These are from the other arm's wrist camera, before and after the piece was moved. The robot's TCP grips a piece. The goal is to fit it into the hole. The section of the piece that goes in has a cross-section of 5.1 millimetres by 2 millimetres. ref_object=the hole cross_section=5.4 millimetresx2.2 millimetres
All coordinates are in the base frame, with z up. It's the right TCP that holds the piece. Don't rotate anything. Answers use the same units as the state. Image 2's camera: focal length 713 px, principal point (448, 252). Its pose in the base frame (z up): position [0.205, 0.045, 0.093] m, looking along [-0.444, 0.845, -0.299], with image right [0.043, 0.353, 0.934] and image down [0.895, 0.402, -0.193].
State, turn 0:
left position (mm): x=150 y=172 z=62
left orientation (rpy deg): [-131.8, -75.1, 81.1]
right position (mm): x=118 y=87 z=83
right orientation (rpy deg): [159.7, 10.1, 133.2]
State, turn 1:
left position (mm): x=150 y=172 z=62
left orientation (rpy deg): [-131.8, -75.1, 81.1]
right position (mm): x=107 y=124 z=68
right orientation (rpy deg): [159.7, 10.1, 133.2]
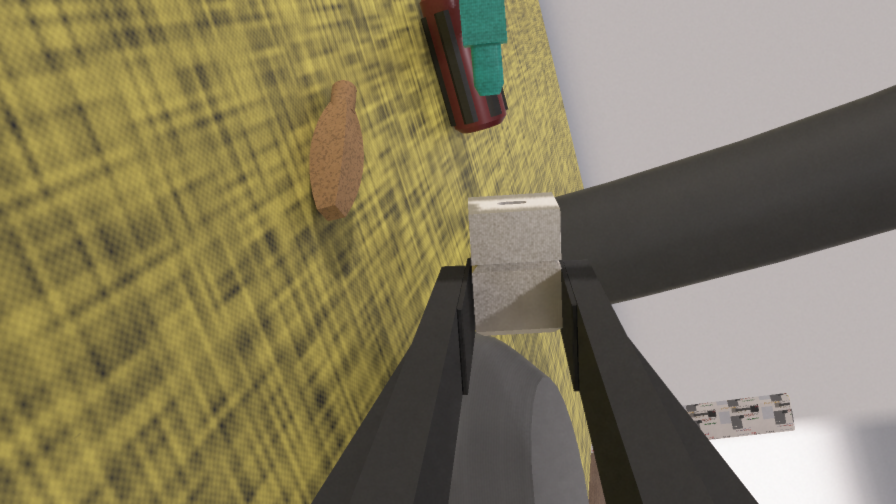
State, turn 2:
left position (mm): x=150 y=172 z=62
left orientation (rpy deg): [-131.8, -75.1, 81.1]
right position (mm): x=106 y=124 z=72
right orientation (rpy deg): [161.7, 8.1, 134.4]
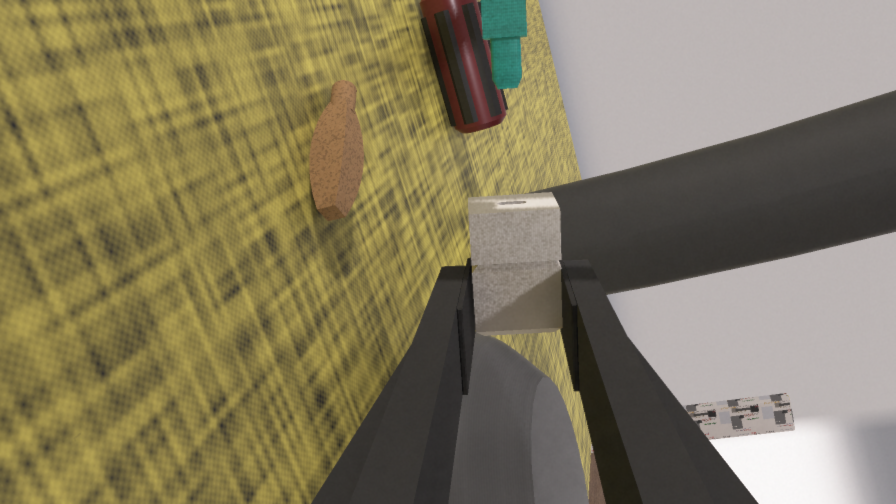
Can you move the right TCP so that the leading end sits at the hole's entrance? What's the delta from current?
x=14 y=15 z=-5
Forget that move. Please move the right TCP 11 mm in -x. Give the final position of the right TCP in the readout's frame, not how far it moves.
x=95 y=124 z=72
